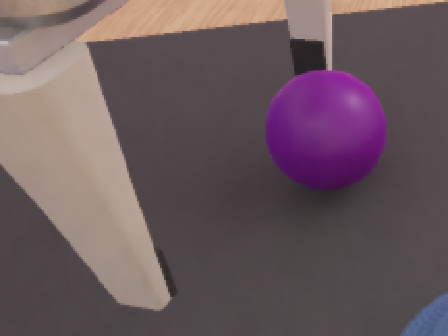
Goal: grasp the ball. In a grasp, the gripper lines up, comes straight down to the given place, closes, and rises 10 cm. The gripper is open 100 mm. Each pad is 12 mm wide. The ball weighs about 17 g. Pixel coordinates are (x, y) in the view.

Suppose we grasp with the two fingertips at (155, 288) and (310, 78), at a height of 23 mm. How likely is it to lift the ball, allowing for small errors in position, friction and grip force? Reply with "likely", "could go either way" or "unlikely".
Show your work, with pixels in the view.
Way in: clear.
The fingers overlap it by 13 mm from their tips.
They only catch its edge, so the first finger pushes it aside.
Answer: unlikely
